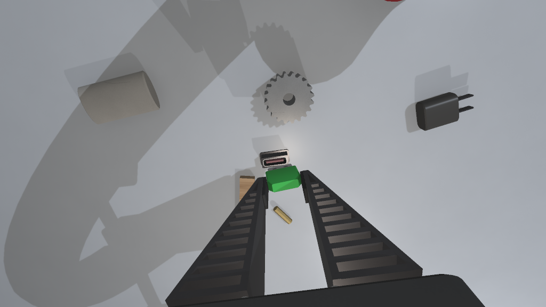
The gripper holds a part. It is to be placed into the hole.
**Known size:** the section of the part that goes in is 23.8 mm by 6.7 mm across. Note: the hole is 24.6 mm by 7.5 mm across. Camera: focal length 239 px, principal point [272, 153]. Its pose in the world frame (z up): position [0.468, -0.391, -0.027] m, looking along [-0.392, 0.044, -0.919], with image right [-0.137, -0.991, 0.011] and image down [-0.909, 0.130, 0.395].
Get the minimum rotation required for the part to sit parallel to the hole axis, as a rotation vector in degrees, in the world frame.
[-6, -3, 0]
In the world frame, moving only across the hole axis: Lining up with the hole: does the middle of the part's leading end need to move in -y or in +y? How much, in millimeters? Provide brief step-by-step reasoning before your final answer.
Move right ≈ -4.7 mm, along [-0.07, -1.00, 0.00]
Move away from the camera ≈ 4.9 mm, along [-1.00, 0.07, 0.00]
y: -4.7 × -1.0 + 4.9 × 0.07 = 5.0 mm
Answer: +y, 5.0 mm
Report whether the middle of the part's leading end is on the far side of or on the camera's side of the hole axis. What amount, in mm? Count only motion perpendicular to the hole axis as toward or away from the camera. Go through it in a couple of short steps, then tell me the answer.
Leading end at [280, 168], hole at [274, 161]
Gap along the axis ≈ 27.2 mm
Pushed straight in, it lands at [279, 157]
Its miss has a component of 4.1 px towards the camera
Scale that way ≈ 0.84 px/mm
Offset = 4.1 / 0.84 = 4.9 mm
Answer: Camera's side, 4.9 mm
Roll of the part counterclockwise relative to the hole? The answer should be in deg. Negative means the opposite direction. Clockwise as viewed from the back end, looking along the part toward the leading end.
+2
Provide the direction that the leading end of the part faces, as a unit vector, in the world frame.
[-0.05, 0.10, -0.99]
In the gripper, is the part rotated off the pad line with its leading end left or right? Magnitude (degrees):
Left, 6 degrees
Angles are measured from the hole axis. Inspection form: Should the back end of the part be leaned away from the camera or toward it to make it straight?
The back end should be leaned 3° away from the camera.
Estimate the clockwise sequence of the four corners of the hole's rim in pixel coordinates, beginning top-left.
[263, 160], [285, 157], [286, 163], [264, 166]
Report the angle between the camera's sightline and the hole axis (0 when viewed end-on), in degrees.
25 degrees
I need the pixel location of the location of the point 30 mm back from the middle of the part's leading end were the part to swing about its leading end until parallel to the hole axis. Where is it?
[281, 184]
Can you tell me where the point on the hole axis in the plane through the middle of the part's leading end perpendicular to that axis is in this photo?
[275, 173]
